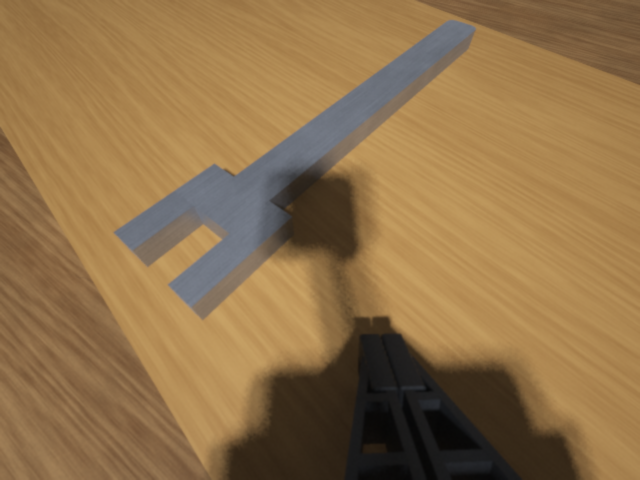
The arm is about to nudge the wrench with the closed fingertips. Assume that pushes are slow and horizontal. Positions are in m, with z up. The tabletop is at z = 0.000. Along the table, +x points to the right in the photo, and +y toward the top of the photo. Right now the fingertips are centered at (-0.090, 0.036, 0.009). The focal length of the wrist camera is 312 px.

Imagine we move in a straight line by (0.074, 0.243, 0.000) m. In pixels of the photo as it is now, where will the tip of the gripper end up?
(440, 34)

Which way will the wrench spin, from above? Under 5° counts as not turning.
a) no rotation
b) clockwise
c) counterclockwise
c

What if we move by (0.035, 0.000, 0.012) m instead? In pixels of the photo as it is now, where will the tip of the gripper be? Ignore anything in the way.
(495, 343)
